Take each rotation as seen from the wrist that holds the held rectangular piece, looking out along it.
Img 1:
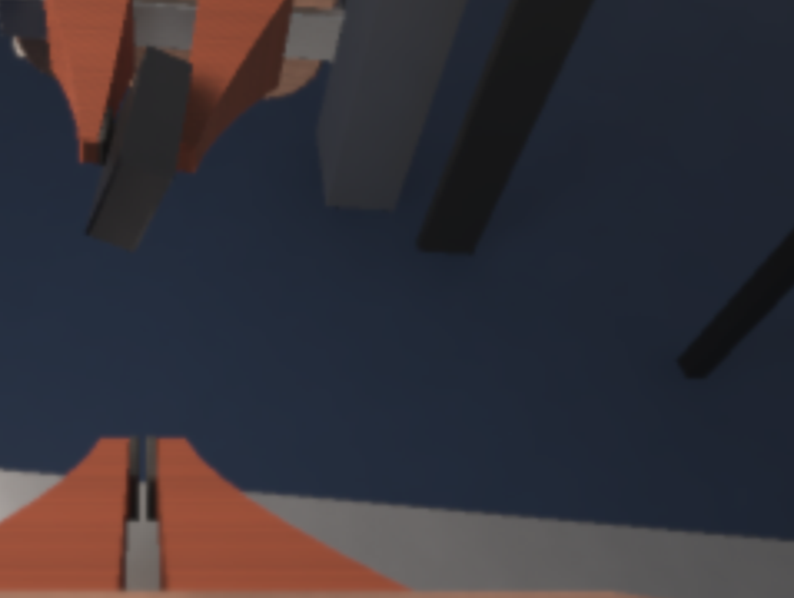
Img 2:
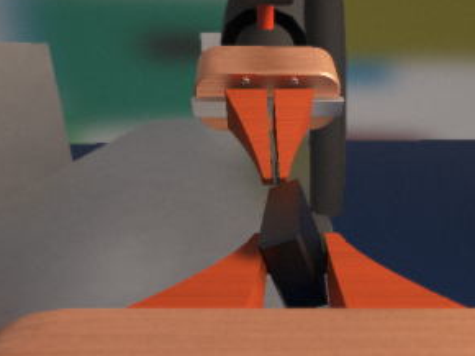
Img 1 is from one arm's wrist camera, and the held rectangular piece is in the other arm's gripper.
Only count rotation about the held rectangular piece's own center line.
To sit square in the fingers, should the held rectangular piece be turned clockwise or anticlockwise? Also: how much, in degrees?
20° clockwise

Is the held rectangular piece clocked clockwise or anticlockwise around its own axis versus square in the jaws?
anticlockwise
